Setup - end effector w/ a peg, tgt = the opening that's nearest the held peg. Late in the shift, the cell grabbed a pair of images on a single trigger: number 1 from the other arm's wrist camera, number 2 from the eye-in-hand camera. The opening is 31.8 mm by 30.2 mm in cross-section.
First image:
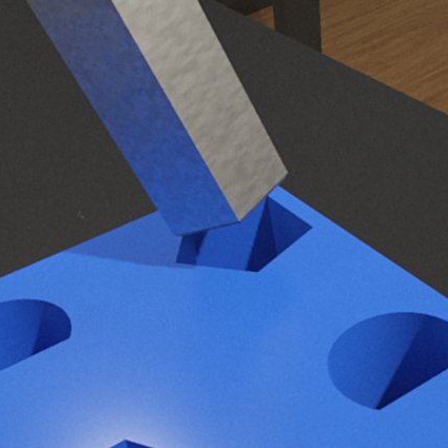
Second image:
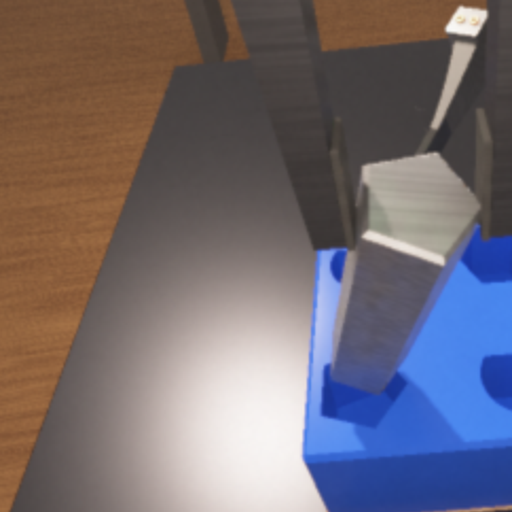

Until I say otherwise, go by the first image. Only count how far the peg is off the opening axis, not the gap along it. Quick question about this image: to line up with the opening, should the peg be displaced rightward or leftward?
It should be displaced rightward.

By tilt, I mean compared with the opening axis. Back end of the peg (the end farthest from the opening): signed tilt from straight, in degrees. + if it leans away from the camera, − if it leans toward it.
7°

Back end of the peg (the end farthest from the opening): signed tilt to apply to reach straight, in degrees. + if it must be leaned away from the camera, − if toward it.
-7°

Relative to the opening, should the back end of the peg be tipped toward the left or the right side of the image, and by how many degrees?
Toward the right side, 18 degrees

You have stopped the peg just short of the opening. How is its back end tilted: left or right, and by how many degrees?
Left, 18°

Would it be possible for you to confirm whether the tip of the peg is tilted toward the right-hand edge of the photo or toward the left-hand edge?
It is tilted toward the right-hand edge.

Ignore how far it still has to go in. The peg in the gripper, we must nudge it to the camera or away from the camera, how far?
Away from the camera, 5.4 mm.

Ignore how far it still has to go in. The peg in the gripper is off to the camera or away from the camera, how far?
To the camera, 5.4 mm.

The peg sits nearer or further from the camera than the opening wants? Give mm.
Nearer, 5.4 mm.
